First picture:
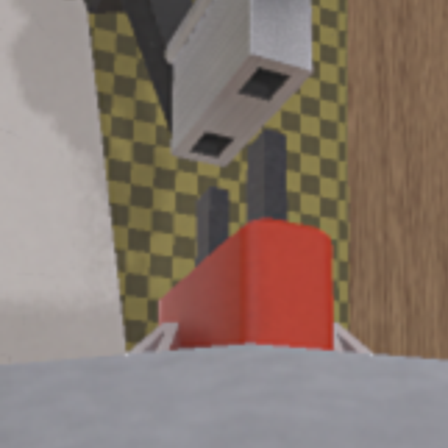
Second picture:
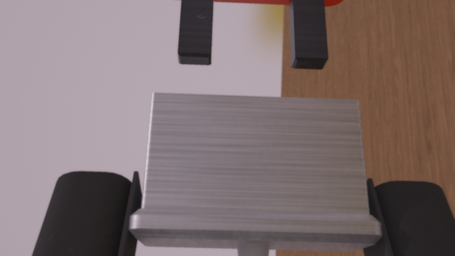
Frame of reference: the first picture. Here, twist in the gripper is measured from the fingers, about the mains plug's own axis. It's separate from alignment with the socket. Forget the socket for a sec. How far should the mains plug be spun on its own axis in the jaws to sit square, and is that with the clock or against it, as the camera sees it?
25.4 degrees against the clock

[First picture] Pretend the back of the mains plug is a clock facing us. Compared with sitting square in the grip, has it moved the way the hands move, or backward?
It has moved the way the hands move, 25.4°.
